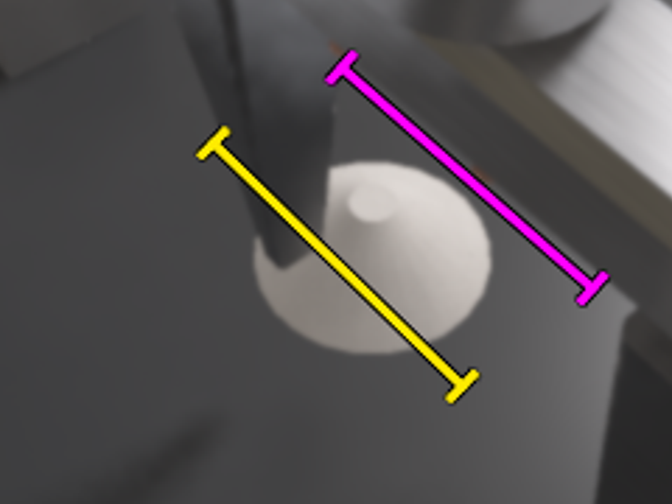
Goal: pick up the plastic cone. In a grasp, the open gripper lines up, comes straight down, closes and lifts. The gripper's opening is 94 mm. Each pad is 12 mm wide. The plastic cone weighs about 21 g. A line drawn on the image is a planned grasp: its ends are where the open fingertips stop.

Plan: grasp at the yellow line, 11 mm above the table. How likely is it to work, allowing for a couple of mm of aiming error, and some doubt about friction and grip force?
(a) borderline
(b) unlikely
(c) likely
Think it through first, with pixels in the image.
Open fingertips: (213, 143) and (462, 386)
Way in: clear.
The fingers overlap it by 8 mm from their tips.
They meet a corner or a slope.
That's too steep for friction to hold.
Answer: b
